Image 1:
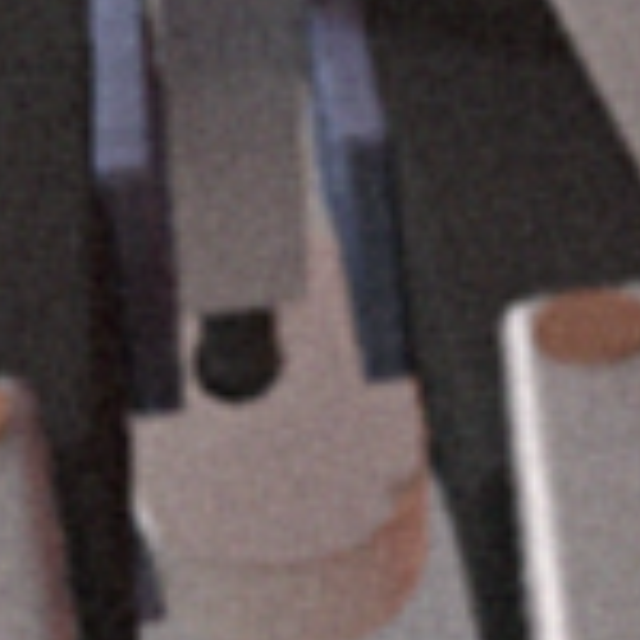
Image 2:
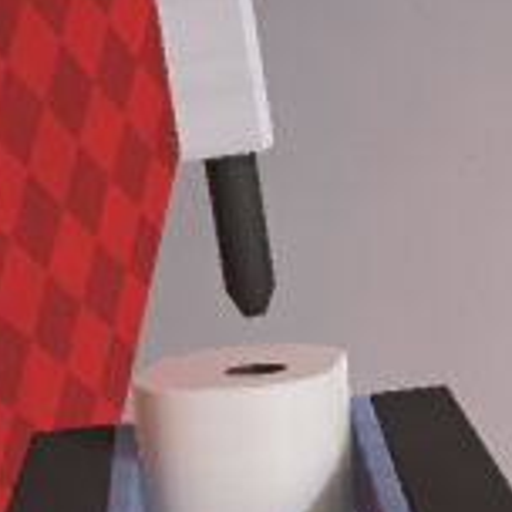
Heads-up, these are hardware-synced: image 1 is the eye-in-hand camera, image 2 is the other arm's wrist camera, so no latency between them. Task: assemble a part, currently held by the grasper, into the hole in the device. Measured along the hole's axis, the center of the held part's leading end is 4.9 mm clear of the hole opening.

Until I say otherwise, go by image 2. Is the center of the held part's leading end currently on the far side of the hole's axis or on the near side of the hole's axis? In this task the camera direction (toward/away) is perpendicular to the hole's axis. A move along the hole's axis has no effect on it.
far side
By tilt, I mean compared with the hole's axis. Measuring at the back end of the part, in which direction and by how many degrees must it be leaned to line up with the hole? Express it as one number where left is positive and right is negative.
-4°
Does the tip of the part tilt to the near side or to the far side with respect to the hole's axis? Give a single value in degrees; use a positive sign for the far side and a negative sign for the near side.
3
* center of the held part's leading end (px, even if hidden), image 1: (241, 378)
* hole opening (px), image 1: (237, 361)
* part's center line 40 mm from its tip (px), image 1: (228, 44)
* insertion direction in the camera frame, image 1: [0.00, 0.54, 0.84]
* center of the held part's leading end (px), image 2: (254, 314)
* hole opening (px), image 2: (255, 369)
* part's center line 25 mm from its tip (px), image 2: (214, 57)
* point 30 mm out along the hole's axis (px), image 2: (230, 53)
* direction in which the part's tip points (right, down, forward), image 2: [0.13, 0.96, 0.26]
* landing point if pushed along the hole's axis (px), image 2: (258, 363)
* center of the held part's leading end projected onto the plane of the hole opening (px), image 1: (246, 406)
